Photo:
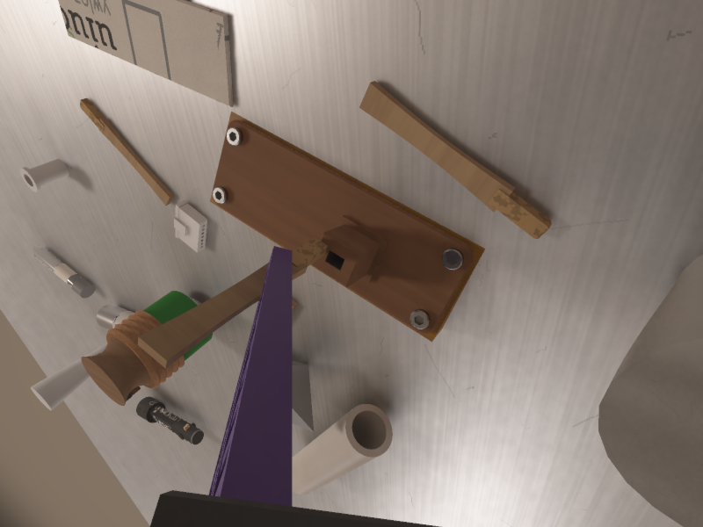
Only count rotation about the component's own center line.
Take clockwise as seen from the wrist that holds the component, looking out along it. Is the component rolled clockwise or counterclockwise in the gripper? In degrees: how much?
0°
